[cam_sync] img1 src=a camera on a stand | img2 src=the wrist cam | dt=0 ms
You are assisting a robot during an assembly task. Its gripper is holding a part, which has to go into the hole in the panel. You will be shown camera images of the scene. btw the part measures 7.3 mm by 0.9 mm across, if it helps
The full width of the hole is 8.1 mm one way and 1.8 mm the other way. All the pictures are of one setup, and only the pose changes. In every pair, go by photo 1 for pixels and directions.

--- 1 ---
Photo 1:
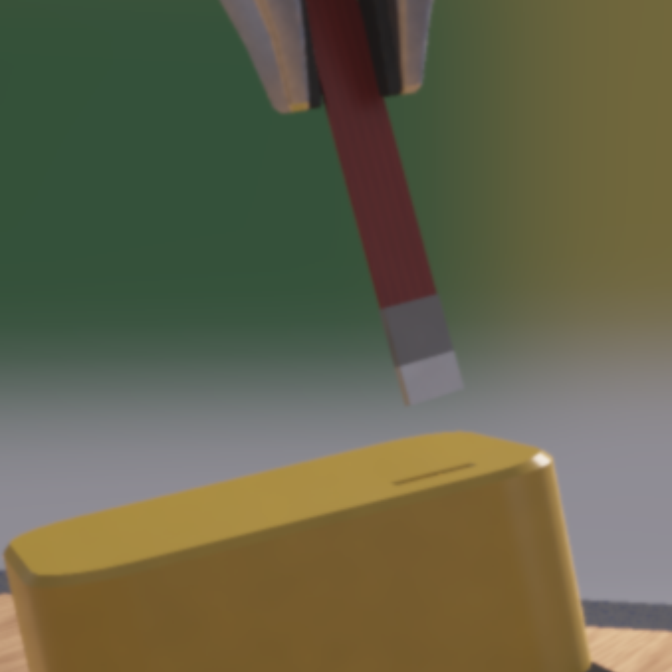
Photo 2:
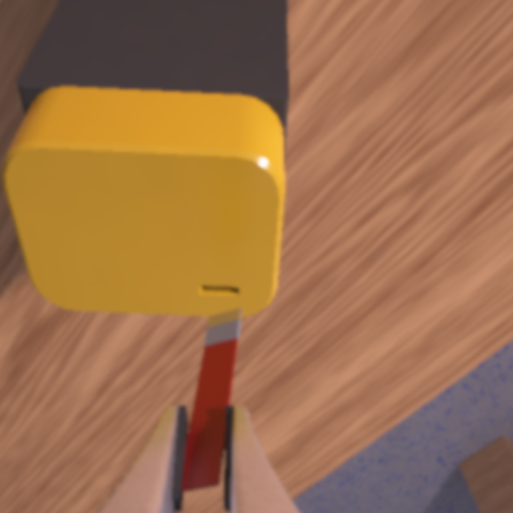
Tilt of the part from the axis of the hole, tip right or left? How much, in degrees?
right, 4 degrees
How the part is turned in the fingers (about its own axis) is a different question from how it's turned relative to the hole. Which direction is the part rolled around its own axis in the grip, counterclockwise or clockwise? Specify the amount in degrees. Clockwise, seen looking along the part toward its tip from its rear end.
counterclockwise, 21 degrees
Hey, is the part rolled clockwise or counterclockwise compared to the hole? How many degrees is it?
counterclockwise, 23 degrees
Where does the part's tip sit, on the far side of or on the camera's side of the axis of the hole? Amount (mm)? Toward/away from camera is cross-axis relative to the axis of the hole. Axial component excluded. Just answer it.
far side, 1 mm
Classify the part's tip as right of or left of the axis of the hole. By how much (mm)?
right, 2 mm
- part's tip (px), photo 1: [434, 397]
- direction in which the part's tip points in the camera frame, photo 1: [0.26, 0.96, 0.03]
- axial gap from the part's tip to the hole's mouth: 8 mm

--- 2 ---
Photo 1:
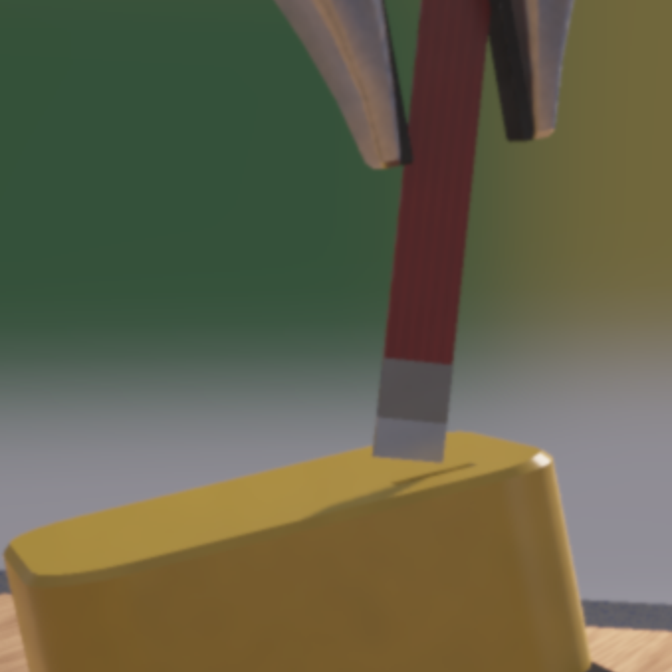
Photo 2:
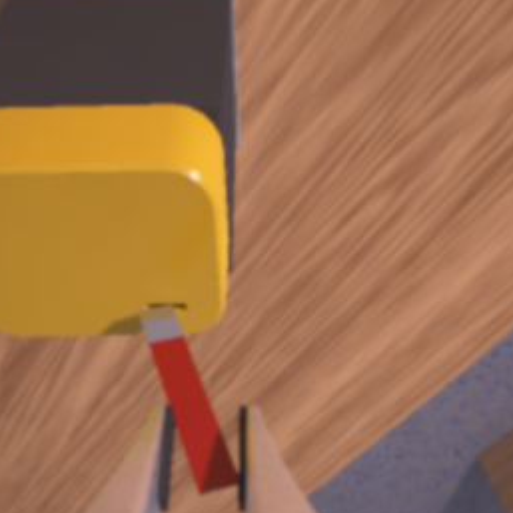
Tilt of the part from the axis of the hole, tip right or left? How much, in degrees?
left, 17 degrees
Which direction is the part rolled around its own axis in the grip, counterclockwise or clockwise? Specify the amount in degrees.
0 degrees
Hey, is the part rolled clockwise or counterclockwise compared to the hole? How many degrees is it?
clockwise, 1 degree
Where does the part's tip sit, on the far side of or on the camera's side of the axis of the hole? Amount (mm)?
far side, 1 mm
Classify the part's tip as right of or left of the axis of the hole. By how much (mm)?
left, 2 mm
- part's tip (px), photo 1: [407, 459]
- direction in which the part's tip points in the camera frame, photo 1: [-0.11, 0.99, 0.00]
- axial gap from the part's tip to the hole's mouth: 2 mm

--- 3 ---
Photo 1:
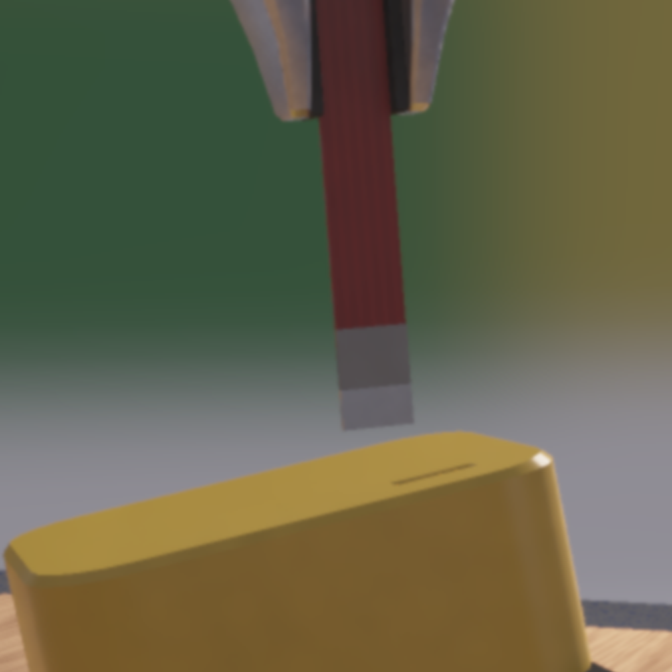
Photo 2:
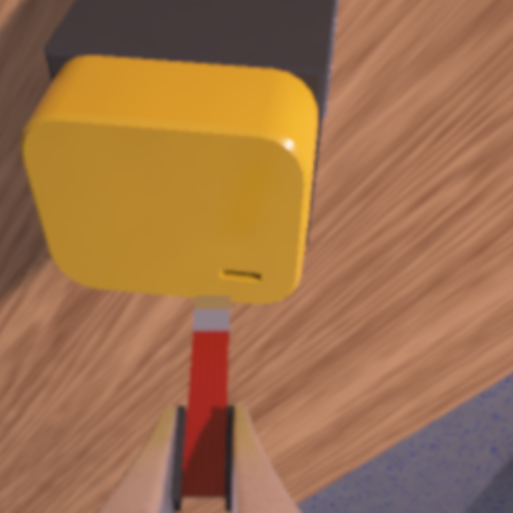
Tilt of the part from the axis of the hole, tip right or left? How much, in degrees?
left, 7 degrees
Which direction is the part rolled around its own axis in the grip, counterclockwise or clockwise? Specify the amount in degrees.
0 degrees
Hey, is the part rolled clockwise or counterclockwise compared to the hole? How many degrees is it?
counterclockwise, 1 degree
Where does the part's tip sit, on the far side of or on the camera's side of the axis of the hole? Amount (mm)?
camera's side, 2 mm
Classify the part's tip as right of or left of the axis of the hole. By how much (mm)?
left, 5 mm
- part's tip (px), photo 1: [378, 426]
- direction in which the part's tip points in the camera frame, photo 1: [0.07, 0.99, 0.07]
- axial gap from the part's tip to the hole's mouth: 6 mm
